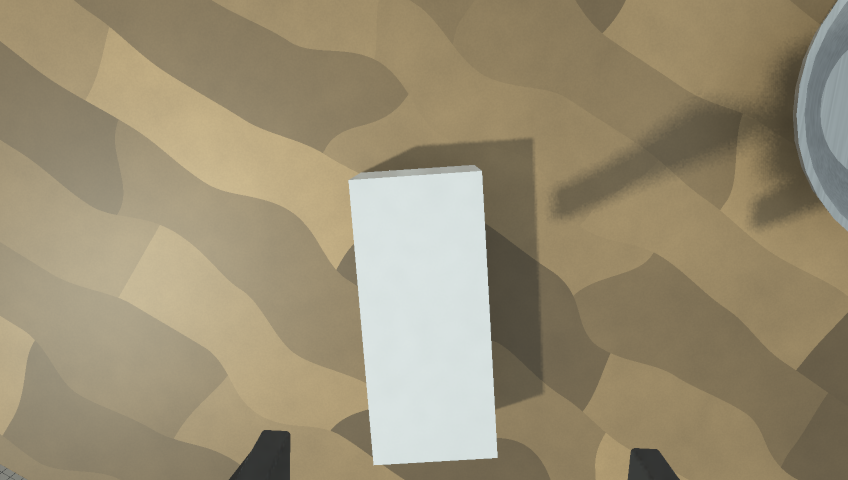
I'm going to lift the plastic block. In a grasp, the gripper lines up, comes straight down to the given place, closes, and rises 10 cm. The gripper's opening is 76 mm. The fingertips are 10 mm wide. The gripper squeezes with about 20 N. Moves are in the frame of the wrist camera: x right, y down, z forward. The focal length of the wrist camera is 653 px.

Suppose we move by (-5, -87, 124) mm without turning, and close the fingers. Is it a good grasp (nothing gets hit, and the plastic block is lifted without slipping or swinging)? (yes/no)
no
